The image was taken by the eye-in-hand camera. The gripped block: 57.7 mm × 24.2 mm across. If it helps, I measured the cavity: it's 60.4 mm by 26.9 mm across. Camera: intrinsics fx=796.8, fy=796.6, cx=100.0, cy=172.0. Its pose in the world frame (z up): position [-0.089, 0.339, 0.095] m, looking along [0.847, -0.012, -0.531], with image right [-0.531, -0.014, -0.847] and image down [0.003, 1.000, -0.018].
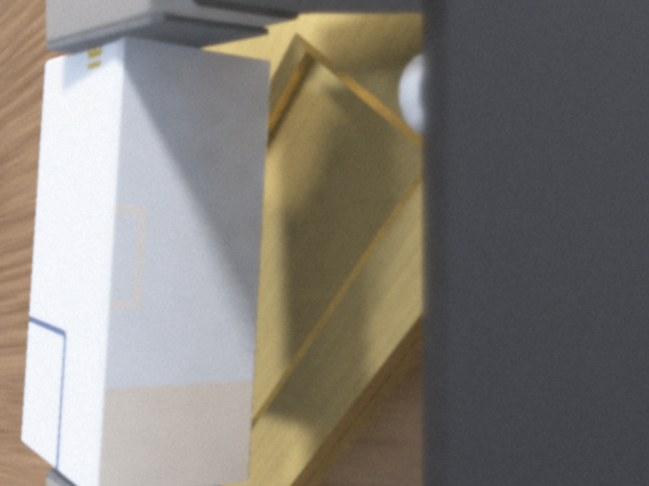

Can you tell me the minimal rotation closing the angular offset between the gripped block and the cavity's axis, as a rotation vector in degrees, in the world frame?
[-3, -5, 0]
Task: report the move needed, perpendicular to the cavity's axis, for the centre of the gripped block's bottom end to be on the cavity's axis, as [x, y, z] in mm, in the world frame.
[-0.2, 0.3, 0.0]
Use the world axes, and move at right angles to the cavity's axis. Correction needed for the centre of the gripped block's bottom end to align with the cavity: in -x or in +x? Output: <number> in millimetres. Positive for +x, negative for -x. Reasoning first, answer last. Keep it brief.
Move down in the image ≈ 0.3 mm, along [-0.13, 0.99, 0.00]
Move away from the camera ≈ -0.1 mm, along [0.99, 0.13, 0.00]
x: 0.3 × -0.13 + -0.1 × 0.99 = -0.1 mm
So: -0.1
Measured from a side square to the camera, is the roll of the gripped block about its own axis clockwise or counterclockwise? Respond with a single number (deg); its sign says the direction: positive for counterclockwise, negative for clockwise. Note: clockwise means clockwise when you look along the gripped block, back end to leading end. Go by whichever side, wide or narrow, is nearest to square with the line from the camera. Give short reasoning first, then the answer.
Across its leading end, its midline runs from (201,448) to (222,76)
Square to the camera, that would run from (210,452) to (214,78)
So it's rolled about 5° clockwise
So: -5
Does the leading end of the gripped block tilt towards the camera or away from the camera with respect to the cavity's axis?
Towards
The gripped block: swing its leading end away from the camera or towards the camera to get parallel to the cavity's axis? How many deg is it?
Away, 5 degrees
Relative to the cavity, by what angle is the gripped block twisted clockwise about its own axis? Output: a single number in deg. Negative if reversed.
-37
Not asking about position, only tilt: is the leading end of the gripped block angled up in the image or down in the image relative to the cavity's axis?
Down
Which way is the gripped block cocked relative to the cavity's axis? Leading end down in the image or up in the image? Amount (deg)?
Down, 4 degrees
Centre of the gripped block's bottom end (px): (212,260)
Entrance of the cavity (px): (259,260)
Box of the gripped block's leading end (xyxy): [162, 66, 271, 474]
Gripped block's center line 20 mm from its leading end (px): (94,257)
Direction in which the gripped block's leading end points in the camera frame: [0.89, 0.07, 0.45]
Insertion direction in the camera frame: [0.85, 0.02, 0.53]
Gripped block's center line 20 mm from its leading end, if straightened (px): (100,266)
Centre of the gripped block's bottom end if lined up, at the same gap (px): (213,262)
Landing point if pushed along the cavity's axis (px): (258,258)
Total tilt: 6 degrees
